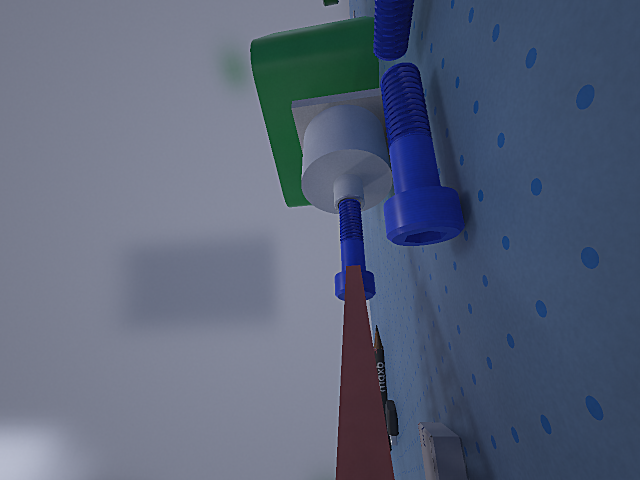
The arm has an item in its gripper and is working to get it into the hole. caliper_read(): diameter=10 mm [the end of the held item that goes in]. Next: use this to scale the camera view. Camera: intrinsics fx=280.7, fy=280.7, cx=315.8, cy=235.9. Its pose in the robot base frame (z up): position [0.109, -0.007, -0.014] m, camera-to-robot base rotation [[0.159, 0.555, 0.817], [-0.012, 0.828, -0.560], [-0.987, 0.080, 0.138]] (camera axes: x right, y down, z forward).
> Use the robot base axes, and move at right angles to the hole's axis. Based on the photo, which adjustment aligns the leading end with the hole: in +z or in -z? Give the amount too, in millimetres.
0 mm
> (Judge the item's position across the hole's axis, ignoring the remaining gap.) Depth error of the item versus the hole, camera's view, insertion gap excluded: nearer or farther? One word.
nearer
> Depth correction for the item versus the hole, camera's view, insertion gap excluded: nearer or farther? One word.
farther
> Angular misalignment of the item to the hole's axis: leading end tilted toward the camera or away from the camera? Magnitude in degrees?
Toward, 5°
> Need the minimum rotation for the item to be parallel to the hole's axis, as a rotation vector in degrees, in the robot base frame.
[0, 0, 5]
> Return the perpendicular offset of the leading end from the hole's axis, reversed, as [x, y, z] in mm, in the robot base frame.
[3.3, 0.0, 0.2]
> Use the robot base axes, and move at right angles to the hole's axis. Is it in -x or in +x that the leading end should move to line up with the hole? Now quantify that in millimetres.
+x, 3 mm
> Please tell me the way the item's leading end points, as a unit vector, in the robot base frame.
[-0.08, -1.00, -0.01]
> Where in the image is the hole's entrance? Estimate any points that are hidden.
(349, 205)
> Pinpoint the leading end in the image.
(349, 204)
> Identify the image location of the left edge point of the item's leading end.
(339, 205)
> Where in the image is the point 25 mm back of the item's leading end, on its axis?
(352, 254)
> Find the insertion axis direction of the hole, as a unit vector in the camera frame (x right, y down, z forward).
[0.01, -0.83, 0.56]
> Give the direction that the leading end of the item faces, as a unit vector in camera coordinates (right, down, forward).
[0.01, -0.87, 0.49]
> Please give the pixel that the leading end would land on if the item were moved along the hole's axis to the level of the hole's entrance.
(349, 200)
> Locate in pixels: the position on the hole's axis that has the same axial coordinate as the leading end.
(349, 209)
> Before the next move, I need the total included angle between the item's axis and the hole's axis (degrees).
5°
